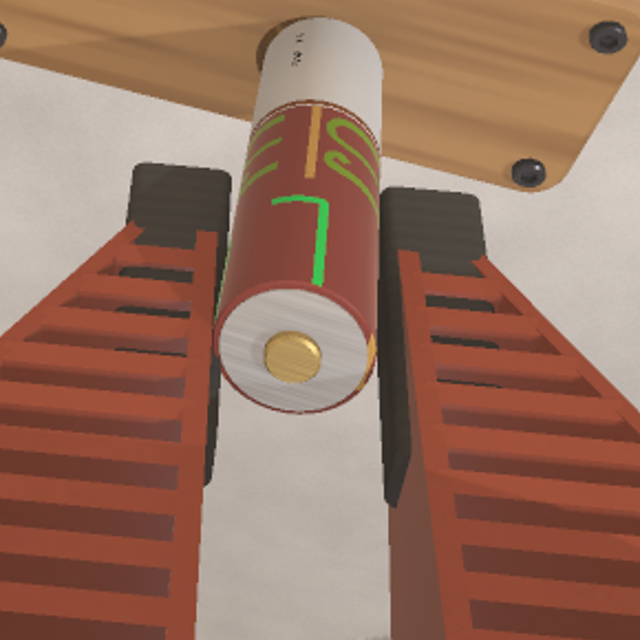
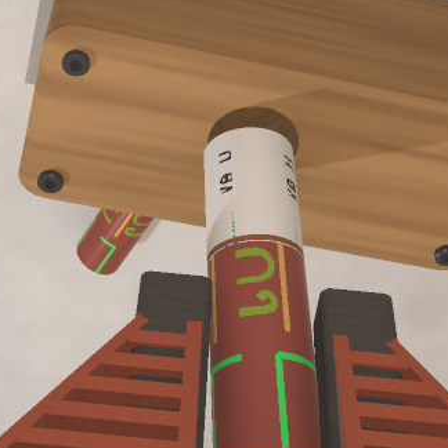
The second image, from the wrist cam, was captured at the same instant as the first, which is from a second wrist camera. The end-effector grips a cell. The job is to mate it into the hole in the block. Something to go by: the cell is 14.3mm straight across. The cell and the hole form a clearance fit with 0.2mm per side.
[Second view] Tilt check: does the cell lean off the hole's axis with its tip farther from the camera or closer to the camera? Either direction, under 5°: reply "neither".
Closer

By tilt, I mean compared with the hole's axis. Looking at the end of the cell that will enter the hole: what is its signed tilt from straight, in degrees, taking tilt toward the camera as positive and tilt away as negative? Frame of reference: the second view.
15°

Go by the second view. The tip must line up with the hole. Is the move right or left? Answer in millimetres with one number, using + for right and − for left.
0.9

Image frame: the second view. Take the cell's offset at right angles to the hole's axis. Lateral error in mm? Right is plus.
-0.9 mm

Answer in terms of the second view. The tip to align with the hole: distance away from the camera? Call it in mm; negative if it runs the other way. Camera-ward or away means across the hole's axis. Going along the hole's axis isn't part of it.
-0.4
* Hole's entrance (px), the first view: (316, 61)
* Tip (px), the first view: (322, 69)
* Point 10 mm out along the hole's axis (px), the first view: (312, 121)
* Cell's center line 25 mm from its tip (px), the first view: (310, 187)
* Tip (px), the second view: (248, 152)
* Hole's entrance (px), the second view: (253, 143)
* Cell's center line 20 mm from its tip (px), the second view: (255, 262)
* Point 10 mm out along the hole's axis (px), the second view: (256, 183)
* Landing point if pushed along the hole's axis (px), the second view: (247, 145)
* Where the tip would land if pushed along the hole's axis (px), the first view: (323, 59)
